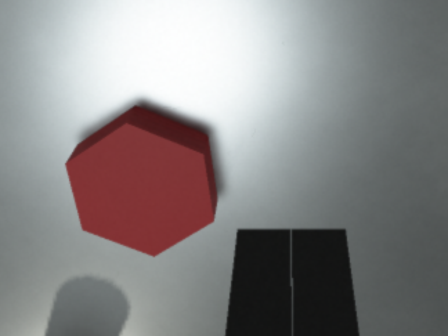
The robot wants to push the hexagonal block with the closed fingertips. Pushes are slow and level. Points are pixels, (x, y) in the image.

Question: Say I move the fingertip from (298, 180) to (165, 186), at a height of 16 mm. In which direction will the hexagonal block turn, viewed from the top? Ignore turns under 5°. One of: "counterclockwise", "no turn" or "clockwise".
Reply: no turn
